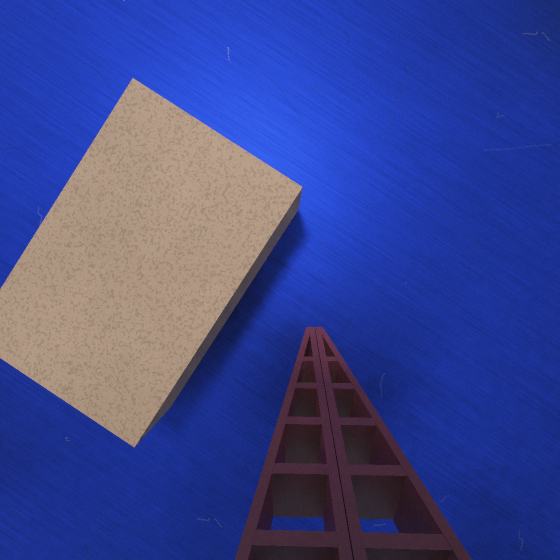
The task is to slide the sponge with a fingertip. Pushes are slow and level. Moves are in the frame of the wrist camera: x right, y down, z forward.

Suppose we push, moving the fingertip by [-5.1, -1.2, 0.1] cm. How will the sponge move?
It slides, and turns clockwise by about 15° (seen from above).

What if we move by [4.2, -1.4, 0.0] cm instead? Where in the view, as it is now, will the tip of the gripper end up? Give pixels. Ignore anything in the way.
[430, 302]
